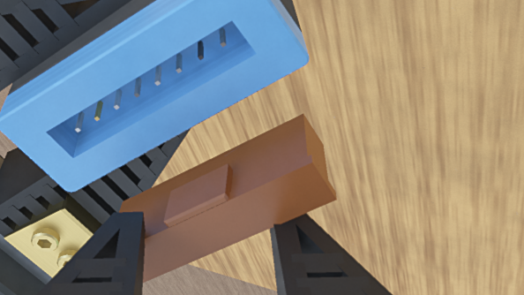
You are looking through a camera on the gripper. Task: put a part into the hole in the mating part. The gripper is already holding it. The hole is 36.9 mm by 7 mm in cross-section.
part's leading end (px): (218, 173)
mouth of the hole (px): (146, 94)
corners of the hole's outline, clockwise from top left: (45, 132), (232, 20), (256, 53), (73, 158)
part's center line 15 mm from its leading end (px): (211, 229)
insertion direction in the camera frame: [0.01, -0.56, 0.83]
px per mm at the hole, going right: 6.3
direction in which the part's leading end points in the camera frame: [0.12, -0.44, 0.89]
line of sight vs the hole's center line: 35°
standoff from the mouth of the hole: 1.0 mm
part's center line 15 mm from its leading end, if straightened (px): (221, 240)
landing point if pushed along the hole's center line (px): (218, 169)
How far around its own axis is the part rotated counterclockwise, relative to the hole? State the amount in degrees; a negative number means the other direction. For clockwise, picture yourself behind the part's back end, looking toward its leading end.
-1
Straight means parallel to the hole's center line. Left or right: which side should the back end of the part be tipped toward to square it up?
Right
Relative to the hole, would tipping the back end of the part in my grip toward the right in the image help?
Yes
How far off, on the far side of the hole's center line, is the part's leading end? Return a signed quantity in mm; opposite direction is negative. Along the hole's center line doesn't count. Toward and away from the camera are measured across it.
15.6
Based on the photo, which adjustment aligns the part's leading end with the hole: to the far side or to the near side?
near side
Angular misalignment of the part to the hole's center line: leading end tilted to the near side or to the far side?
far side
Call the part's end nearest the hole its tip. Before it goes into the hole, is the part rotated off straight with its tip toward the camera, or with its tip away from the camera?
It's rotated with its tip away from the camera.
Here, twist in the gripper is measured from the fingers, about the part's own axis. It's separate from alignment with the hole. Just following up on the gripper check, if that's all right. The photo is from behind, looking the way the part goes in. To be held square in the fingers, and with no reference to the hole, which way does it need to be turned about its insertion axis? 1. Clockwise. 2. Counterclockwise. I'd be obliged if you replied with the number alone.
1
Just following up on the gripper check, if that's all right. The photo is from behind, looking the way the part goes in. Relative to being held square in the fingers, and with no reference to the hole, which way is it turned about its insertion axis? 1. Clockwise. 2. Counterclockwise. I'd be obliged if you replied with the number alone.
2
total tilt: 10°
